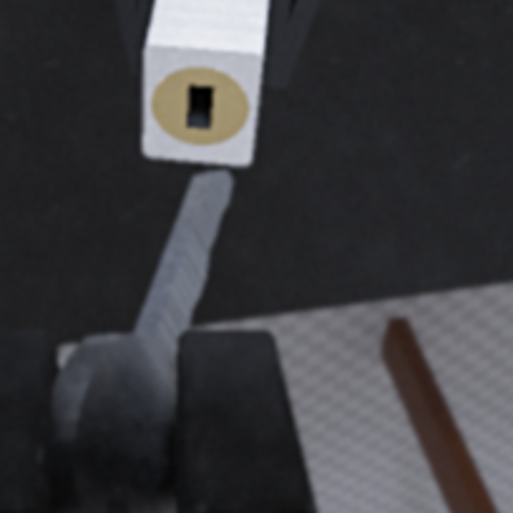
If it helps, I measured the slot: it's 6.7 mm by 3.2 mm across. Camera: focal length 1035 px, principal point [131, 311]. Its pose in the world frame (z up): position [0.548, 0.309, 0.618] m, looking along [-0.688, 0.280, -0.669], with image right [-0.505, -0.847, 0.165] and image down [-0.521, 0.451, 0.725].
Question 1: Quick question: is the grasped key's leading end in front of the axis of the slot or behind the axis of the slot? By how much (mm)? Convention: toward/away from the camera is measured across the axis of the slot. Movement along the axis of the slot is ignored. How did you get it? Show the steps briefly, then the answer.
Leading end at [219, 177], slot at [200, 107]
Gap along the axis ≈ 10.5 mm
Pushed straight in, it lands at [227, 119]
Its miss has a component of 8.3 px away from the viewer
Scale that way ≈ 6.52 px/mm
Offset = 8.3 / 6.52 = 1.3 mm
Final answer: 1.3 mm behind

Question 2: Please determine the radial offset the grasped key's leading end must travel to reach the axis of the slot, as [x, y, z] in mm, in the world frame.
[2.9, 2.0, -1.0]

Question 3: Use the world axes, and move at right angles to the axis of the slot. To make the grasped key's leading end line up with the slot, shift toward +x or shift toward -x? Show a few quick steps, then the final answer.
Move to the right ≈ -3.5 mm, along [-0.54, -0.79, 0.30]
Move away from the viewer ≈ -1.3 mm, along [-0.84, 0.54, -0.06]
x: -3.5 × -0.54 + -1.3 × -0.84 = 3.0 mm
Final answer: +x

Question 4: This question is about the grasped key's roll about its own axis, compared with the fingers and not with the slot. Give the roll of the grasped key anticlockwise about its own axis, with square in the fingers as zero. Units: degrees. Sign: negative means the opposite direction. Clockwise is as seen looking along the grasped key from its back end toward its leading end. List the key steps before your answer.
Across its leading end, its midline runs from [210, 178] to [229, 175]
Square in the fingers, that would run from [209, 175] to [230, 179]
So it's rolled about 25° anticlockwise
Final answer: +25

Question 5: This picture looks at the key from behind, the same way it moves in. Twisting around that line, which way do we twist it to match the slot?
Clockwise.

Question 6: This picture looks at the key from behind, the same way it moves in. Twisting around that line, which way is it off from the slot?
Counterclockwise.

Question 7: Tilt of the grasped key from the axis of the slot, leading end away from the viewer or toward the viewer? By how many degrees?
1° toward

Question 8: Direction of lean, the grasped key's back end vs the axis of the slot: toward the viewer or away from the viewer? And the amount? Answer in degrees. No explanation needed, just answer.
1° away

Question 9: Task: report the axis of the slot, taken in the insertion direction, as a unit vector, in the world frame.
[-0.12, -0.28, -0.95]

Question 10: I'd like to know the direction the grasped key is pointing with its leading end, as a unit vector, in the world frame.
[-0.18, -0.41, -0.90]

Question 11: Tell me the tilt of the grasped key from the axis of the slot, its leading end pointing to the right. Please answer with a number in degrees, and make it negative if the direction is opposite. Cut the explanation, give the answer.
+9

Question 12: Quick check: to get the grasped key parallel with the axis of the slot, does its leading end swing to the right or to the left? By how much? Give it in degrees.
9° left

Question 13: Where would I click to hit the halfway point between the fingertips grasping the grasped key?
[118, 406]

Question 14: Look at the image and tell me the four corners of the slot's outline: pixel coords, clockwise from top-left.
[188, 83], [214, 86], [211, 130], [185, 127]

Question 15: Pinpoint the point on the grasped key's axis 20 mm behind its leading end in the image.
[174, 303]

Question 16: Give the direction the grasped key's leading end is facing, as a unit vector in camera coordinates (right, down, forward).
[0.29, -0.74, 0.61]

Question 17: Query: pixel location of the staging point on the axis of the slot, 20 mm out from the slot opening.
[182, 222]

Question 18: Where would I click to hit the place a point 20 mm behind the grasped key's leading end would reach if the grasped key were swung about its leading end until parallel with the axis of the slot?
[203, 307]

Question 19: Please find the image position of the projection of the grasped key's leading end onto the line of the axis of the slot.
[191, 165]

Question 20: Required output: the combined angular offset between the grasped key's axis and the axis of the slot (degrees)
9
